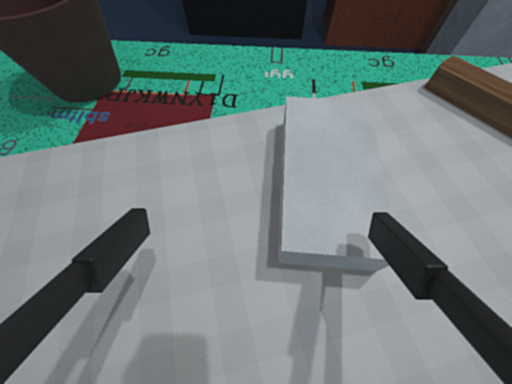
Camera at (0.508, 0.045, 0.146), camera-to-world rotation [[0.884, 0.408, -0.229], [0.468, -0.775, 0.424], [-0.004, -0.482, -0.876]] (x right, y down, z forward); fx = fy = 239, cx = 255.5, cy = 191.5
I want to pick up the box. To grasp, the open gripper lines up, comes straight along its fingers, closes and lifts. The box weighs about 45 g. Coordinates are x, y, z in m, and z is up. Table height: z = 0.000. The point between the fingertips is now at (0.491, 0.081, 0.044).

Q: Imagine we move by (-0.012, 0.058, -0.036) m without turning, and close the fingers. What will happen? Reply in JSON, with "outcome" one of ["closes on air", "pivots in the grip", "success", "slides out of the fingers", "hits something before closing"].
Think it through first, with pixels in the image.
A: Open fingertips: (210, 165) and (353, 167)
Their height above the table: 0.008 m
Way in: a finger hits the box at (378, 197).
Answer: {"outcome": "hits something before closing"}
